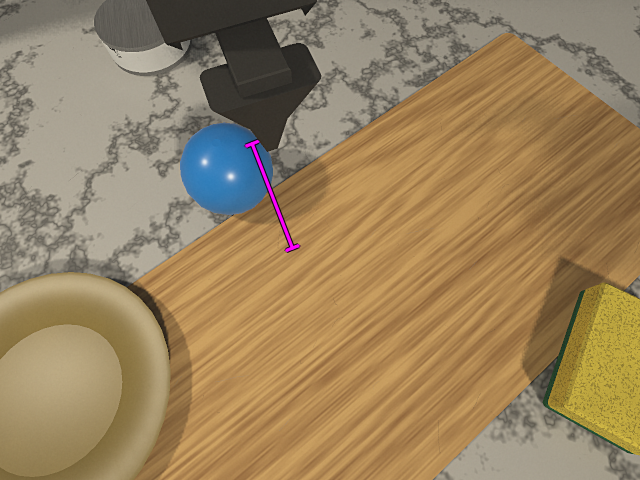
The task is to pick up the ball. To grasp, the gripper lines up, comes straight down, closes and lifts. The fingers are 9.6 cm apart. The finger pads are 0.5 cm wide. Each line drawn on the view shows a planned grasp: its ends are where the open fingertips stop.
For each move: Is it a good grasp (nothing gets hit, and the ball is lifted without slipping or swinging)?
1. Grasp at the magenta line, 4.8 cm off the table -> No
